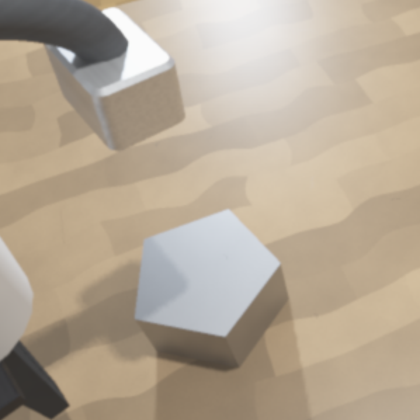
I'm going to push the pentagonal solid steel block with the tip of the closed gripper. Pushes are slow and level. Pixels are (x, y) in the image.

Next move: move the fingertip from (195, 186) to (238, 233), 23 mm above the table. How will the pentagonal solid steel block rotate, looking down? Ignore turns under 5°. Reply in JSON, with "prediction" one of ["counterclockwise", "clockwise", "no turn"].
{"prediction": "clockwise"}
